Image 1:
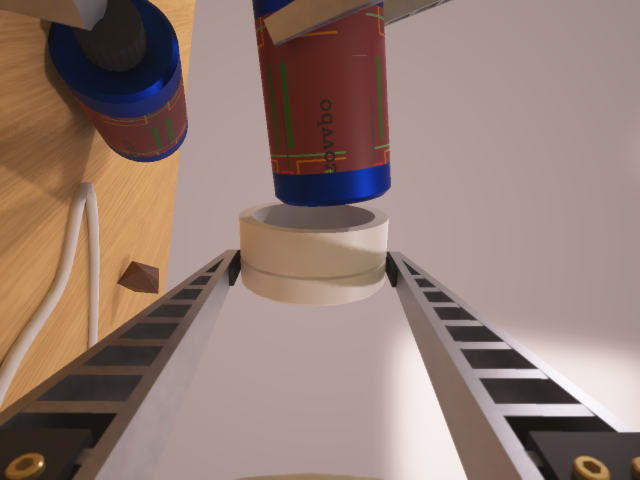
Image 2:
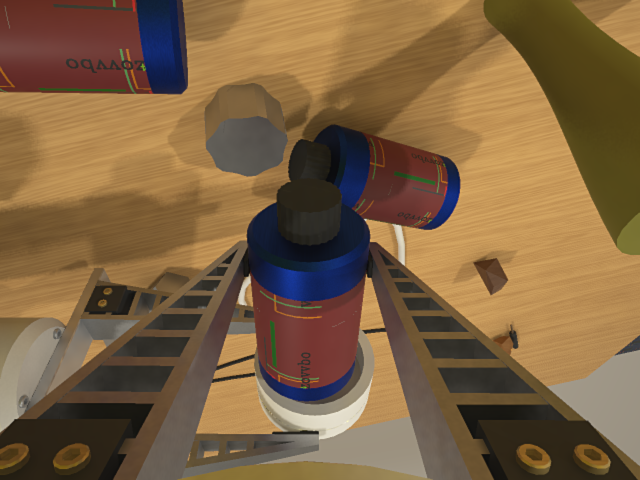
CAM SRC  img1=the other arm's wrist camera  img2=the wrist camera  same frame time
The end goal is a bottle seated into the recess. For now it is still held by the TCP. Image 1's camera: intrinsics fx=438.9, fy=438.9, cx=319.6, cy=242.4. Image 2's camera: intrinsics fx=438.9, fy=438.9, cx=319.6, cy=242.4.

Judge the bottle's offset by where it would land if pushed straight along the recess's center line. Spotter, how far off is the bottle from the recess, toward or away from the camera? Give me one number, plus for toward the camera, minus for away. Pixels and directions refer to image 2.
+6.7 mm

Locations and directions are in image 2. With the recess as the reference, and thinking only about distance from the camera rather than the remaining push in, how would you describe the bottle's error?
Closer to the camera than the target

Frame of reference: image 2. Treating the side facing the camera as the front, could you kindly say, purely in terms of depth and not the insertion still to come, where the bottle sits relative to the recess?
In front of it

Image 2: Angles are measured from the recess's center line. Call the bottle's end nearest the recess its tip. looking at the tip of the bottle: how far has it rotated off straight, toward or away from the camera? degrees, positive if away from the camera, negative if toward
-6°

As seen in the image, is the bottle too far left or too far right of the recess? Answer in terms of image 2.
Too far left
